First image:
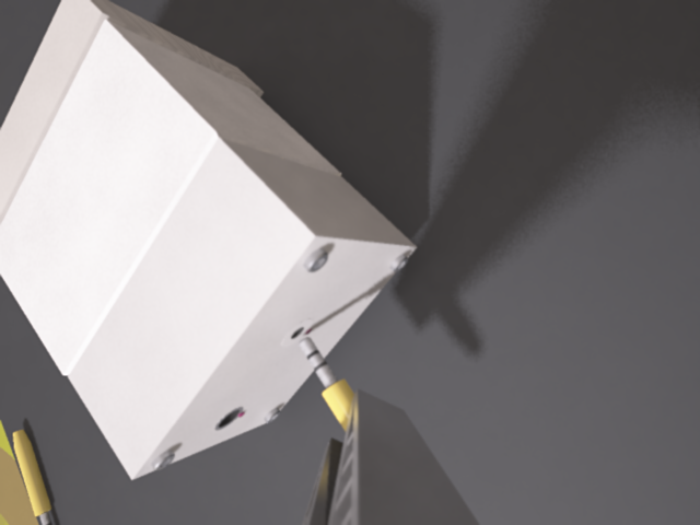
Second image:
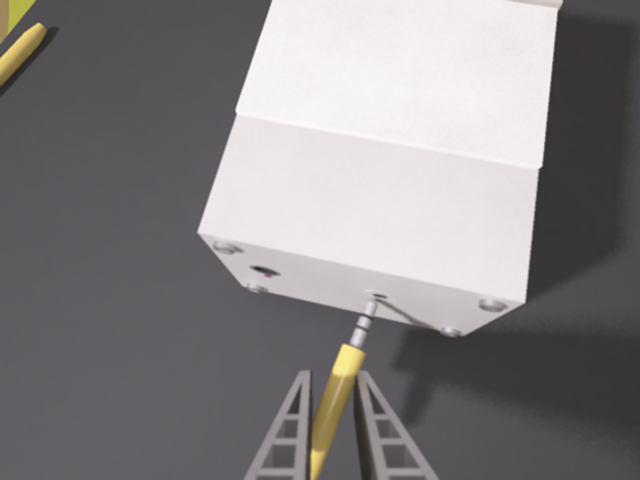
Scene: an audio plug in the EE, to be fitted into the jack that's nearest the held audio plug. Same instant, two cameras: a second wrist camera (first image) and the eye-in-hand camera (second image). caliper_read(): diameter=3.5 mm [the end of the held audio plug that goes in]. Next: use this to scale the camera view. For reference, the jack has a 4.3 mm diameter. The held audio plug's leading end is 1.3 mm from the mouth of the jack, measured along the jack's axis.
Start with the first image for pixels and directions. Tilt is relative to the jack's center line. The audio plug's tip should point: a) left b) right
a
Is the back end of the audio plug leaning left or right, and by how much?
Left, 8.2°
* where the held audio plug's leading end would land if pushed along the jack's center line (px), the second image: x=373, y=297
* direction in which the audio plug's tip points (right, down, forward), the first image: [-0.55, -0.78, 0.30]
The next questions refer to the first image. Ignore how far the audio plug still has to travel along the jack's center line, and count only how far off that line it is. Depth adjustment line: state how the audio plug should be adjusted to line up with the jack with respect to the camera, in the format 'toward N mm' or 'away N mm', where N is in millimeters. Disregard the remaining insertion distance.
toward 3.4 mm
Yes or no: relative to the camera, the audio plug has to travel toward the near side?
Yes
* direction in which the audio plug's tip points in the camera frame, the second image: [0.39, -0.88, 0.28]
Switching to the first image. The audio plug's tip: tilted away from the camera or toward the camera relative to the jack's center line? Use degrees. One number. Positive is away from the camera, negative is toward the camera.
-5.0
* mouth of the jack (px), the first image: x=297, y=332
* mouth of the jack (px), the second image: x=380, y=296
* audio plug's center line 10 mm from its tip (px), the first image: x=324, y=372
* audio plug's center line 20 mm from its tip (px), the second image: x=345, y=370
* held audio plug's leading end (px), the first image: x=303, y=339
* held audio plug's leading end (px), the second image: x=372, y=301
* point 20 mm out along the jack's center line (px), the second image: x=365, y=370
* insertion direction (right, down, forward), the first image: [-0.66, -0.67, 0.36]
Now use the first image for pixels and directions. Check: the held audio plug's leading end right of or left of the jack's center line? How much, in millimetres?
0.1 mm right
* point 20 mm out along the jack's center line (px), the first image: x=350, y=393
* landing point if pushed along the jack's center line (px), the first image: x=300, y=336
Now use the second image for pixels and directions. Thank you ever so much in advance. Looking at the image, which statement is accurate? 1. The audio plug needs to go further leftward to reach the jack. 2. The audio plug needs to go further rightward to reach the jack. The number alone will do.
2
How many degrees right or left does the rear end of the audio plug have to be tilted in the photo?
9.6° right.
